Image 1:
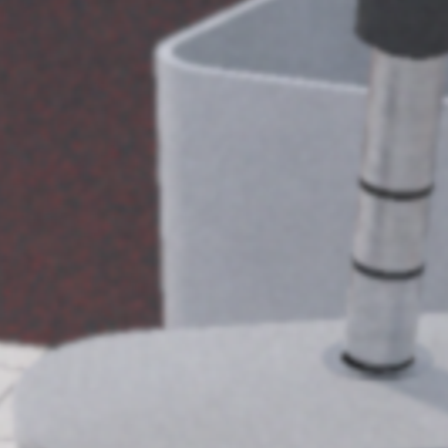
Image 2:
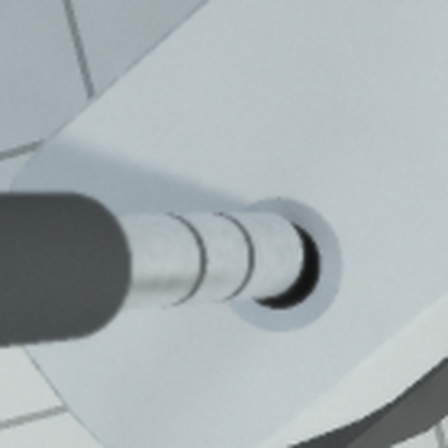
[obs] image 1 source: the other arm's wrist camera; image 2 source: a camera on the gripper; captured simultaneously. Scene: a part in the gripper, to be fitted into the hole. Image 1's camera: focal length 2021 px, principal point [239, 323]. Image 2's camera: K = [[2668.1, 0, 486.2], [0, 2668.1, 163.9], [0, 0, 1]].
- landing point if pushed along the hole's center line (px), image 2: [271, 253]
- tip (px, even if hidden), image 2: [269, 254]
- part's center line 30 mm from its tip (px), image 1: [411, 35]
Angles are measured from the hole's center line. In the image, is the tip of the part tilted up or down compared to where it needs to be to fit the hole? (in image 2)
down
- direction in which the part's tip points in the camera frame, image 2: [0.36, 0.01, 0.93]
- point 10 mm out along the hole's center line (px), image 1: [379, 254]
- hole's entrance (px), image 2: [278, 264]
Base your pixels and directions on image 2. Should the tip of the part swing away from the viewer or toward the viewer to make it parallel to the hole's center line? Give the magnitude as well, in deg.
away, 6°
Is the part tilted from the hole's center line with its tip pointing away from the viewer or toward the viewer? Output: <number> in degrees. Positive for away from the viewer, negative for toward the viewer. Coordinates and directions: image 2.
-6
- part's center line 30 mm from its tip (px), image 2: [66, 266]
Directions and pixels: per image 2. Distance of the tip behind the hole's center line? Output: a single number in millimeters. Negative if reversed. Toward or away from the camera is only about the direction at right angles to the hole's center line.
0
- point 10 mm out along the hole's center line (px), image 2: [231, 273]
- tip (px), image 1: [378, 356]
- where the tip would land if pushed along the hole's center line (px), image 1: [378, 362]
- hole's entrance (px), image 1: [377, 358]
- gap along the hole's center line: 1 mm
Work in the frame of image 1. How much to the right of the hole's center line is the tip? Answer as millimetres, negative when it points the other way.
0
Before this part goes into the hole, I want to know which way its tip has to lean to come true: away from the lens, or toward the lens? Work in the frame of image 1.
Toward the lens
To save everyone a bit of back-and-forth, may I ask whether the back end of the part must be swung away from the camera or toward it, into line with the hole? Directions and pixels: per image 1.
Away
